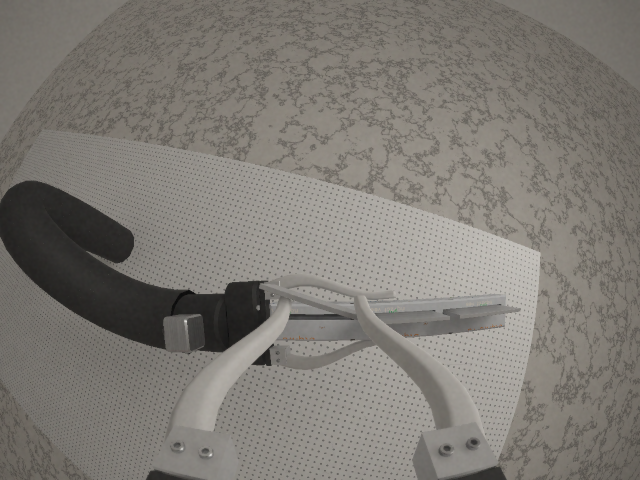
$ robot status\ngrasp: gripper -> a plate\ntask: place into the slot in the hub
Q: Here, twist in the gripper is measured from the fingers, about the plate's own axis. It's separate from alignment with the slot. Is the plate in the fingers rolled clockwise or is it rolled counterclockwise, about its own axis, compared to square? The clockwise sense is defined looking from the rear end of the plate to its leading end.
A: clockwise
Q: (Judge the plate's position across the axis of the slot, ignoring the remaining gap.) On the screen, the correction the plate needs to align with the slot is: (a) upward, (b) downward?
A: (b) downward
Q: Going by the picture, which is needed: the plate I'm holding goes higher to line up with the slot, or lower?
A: lower
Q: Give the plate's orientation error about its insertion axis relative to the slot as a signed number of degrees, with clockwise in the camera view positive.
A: 18.0°
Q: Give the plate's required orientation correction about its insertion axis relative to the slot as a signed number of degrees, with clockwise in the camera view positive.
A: -18.0°
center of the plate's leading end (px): x=314, y=299
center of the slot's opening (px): x=315, y=317
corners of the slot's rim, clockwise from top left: x=276, y=313, x=354, y=313, x=354, y=319, x=276, y=319
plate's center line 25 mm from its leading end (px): x=314, y=301
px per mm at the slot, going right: 1.2
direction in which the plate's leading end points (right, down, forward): [0.03, 0.16, 0.99]
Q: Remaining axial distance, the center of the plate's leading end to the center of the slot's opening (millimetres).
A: Can't tell exactly from nearly end-on: about 22 to 47 mm. A side view would help.
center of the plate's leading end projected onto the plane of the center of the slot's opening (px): x=315, y=296
